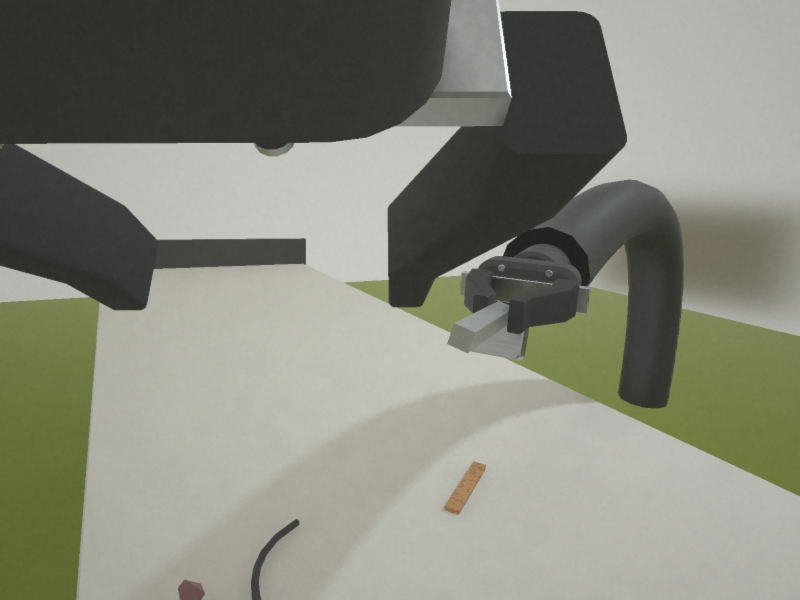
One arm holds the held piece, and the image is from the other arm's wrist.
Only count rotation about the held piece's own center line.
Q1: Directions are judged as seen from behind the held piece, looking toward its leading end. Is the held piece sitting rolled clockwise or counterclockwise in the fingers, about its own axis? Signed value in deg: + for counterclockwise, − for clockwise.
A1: 14
